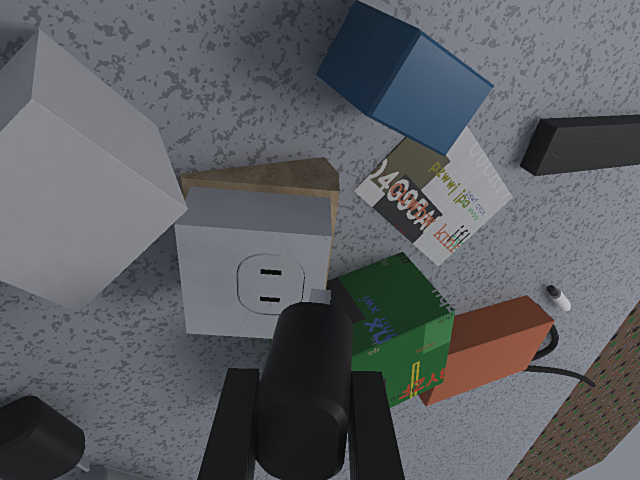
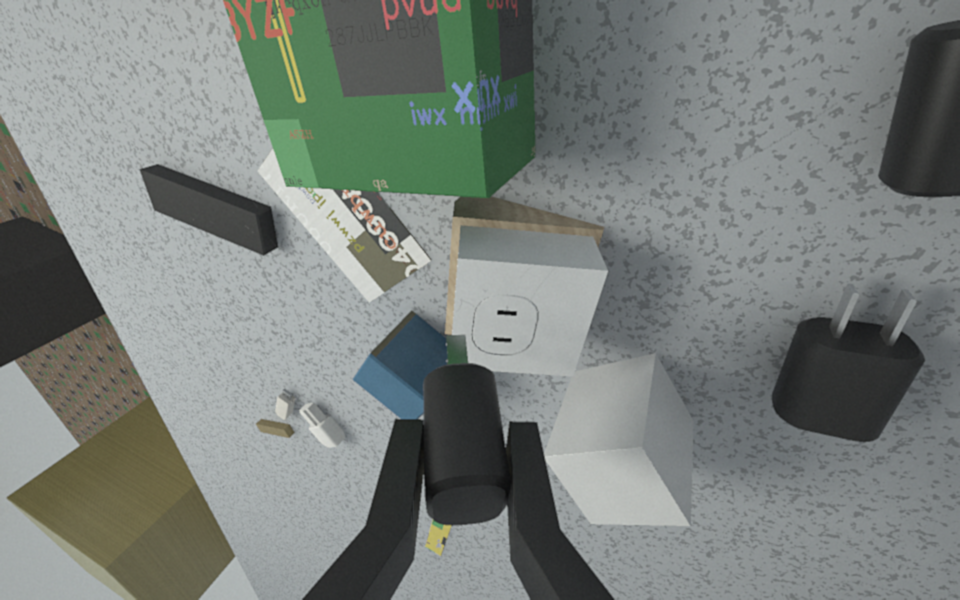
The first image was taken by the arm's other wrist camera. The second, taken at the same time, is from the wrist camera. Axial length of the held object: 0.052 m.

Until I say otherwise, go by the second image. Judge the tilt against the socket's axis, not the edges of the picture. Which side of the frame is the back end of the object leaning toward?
Right

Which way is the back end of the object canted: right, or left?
It's canted right.

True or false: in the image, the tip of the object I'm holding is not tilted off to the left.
False

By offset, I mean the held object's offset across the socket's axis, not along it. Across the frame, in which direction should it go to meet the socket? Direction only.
right

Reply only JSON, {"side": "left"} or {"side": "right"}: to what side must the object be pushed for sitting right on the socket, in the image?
{"side": "right"}

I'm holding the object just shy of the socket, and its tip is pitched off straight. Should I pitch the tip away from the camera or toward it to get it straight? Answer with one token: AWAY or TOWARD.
AWAY

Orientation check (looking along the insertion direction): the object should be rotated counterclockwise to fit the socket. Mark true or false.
False
